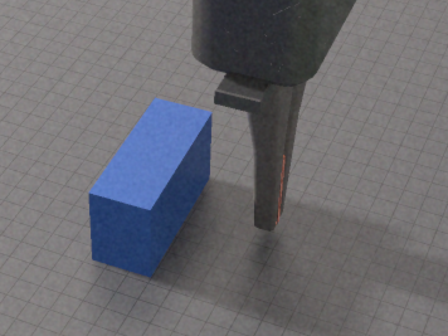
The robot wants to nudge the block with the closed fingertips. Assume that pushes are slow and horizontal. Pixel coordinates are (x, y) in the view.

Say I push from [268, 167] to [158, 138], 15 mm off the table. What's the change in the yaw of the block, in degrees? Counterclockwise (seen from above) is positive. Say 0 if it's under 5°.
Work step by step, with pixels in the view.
In the view, it goes mostly left.
The center of mass is at [152, 185].
The push's line passes above the center of mass.
Pushing left, above the center of mass, turns it counterclockwise.
Answer: 36
